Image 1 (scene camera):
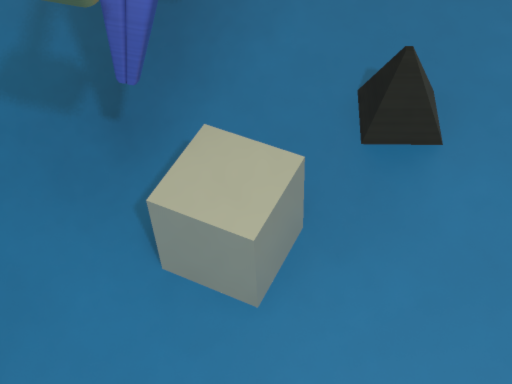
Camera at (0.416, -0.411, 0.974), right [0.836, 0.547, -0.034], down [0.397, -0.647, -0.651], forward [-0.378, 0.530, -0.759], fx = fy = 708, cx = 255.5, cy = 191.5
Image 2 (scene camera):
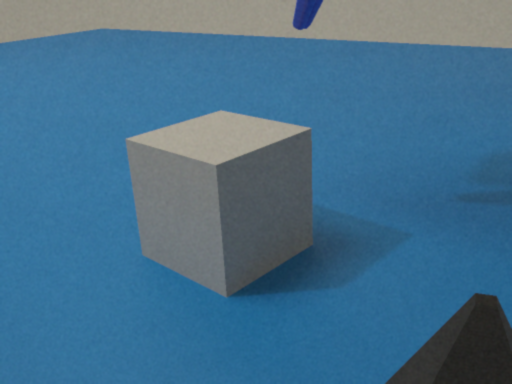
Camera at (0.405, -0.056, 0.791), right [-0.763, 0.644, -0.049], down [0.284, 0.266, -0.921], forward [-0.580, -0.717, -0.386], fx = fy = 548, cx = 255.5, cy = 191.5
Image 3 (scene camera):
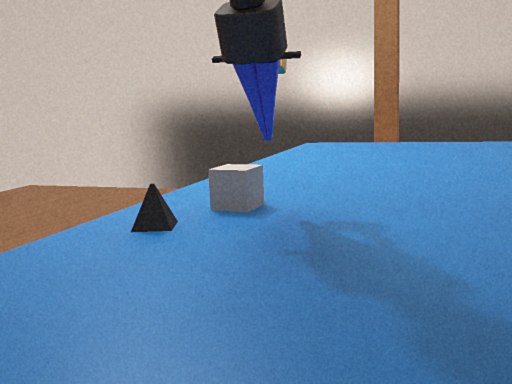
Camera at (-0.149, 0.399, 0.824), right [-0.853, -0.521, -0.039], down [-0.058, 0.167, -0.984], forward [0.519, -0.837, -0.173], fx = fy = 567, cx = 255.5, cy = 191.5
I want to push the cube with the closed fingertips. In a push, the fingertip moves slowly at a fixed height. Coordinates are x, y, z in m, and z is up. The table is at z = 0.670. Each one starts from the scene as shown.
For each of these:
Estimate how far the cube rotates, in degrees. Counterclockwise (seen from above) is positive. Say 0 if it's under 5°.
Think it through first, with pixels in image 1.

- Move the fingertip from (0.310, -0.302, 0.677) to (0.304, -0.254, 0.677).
Center of mass: (230, 214)
Path: (214, 367) to (260, 285)
Looking along the push, its line passes 0.026 m right of the center of mass.
Pushing on the right turns it counterclockwise.
Answer: 33

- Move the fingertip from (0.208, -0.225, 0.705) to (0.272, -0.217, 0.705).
Center of mass: (230, 214)
Path: (139, 140) to (245, 176)
Looking along the push, its line passes 0.021 m left of the center of mass.
Pushing on the left turns it clockwise.
Answer: -35

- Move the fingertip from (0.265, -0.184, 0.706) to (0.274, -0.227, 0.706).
Center of mass: (230, 214)
Path: (269, 131) to (238, 189)
The line of the push goes through the center of mass.
That leaves almost no lever to turn it.
Answer: 0
